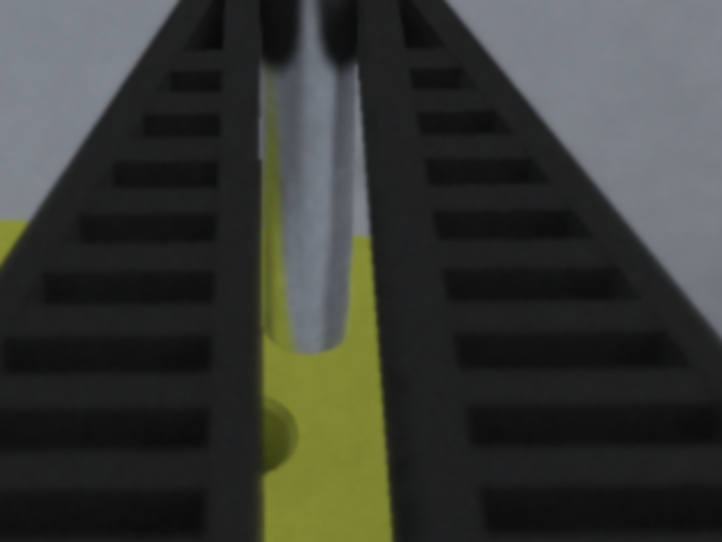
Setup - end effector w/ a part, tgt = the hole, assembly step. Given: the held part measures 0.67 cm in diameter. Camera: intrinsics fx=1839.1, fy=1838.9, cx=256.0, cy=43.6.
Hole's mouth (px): (239, 434)
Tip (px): (307, 324)
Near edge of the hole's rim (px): (239, 473)
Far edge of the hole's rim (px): (239, 397)
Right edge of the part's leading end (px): (350, 324)
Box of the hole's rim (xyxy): [188, 397, 290, 473]
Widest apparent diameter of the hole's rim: 102 px
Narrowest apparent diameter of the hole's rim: 75 px
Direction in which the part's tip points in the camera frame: [0.01, 0.85, 0.53]
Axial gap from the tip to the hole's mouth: 9.4 mm
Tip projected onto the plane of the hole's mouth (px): (307, 412)
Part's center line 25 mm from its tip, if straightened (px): (306, 56)
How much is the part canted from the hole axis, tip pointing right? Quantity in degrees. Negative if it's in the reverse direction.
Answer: -0.5
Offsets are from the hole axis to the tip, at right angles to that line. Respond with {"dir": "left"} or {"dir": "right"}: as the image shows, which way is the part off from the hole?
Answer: {"dir": "right"}
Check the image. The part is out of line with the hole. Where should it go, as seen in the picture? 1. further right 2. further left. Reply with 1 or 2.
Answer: 2
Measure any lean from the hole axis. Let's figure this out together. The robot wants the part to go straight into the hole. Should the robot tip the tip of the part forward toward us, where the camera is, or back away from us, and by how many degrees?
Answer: Back away from us, 2.9 degrees.
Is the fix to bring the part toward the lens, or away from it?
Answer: Toward the lens, 2.3 mm.
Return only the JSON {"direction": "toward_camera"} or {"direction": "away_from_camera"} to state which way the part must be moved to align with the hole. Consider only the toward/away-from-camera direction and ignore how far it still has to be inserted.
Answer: {"direction": "toward_camera"}
